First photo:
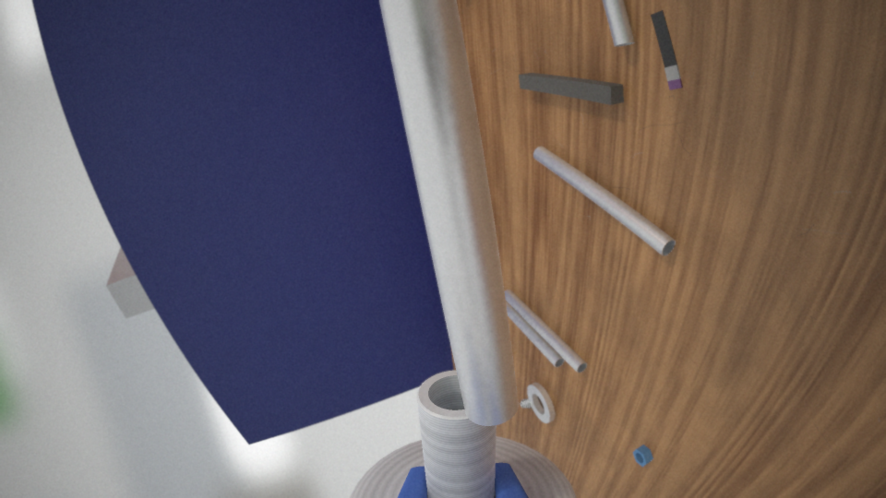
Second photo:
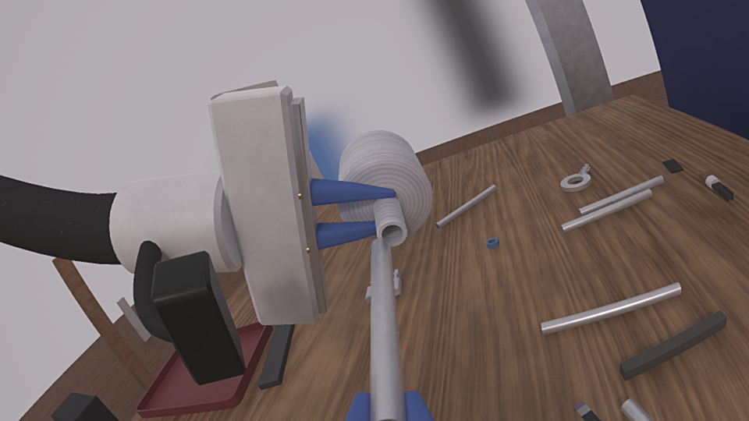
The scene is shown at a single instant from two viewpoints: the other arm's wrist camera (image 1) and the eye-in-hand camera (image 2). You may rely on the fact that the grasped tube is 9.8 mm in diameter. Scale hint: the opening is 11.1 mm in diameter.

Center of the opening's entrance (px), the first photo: (456, 391)
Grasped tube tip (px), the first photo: (491, 406)
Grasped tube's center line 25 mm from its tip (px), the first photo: (471, 287)
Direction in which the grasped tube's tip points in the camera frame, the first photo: [0.18, 0.91, 0.38]
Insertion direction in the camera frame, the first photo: [0.05, 0.94, 0.34]
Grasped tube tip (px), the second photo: (380, 246)
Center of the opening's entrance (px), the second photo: (392, 234)
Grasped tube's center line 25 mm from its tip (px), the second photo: (381, 269)
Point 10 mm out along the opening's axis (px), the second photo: (394, 244)
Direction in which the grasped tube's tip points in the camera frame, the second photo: [0.00, -0.33, 0.94]
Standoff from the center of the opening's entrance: 1.0 mm
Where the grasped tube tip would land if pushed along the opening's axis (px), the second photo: (380, 245)
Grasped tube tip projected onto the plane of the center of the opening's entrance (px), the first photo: (491, 410)

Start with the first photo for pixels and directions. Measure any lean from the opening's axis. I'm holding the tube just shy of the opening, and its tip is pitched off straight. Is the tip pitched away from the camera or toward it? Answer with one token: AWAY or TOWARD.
AWAY

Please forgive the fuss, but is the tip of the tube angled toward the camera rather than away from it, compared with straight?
No

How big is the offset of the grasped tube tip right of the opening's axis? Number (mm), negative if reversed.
6.5

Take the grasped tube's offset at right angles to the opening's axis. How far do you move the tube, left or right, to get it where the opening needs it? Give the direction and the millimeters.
6.5 mm left

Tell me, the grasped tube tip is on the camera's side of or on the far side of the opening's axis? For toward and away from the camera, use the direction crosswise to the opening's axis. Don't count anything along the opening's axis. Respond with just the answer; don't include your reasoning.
Camera's side

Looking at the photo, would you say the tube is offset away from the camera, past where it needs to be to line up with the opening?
No

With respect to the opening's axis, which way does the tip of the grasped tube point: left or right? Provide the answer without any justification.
Right

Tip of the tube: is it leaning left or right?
Right.

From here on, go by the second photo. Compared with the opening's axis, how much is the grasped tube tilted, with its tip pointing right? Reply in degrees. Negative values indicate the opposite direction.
2

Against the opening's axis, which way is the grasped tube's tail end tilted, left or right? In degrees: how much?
2 degrees left

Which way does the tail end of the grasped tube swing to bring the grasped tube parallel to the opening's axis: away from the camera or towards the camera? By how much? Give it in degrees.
8 degrees away

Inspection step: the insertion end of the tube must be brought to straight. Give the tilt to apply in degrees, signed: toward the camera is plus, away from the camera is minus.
8°
